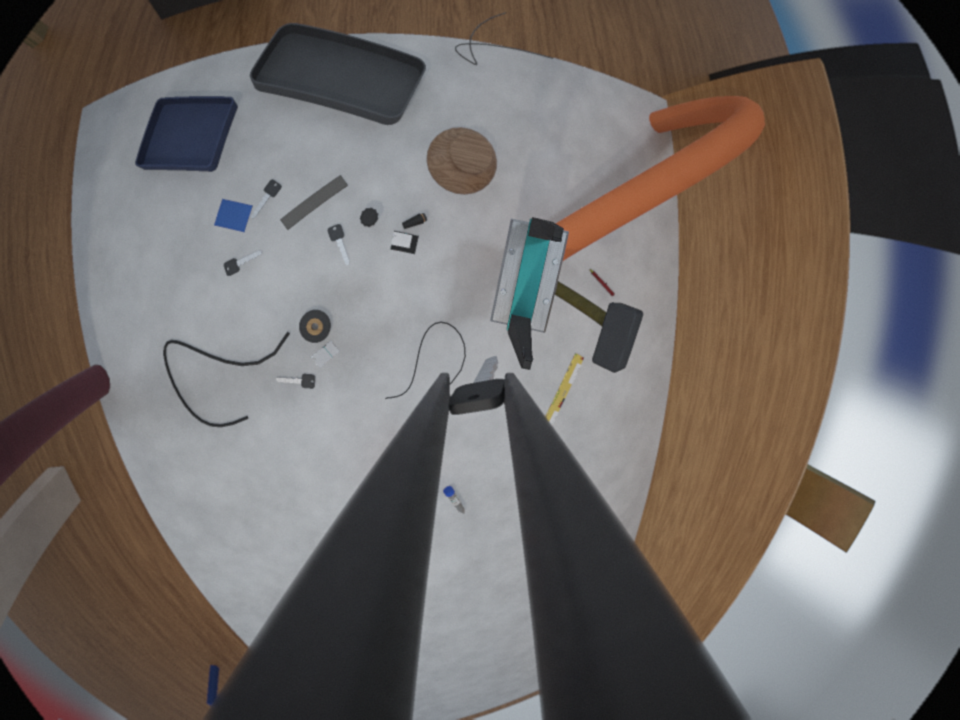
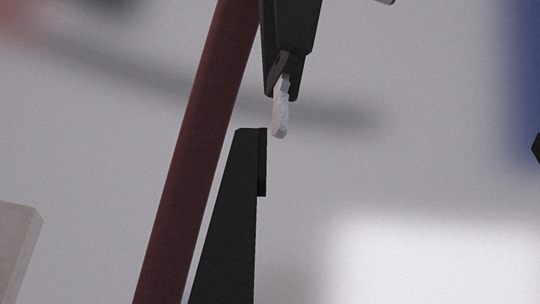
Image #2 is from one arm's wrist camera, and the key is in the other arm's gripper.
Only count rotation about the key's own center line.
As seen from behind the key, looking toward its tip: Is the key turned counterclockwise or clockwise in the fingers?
counterclockwise

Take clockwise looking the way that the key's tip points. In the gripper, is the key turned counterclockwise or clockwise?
counterclockwise

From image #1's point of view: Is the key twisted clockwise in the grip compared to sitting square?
no
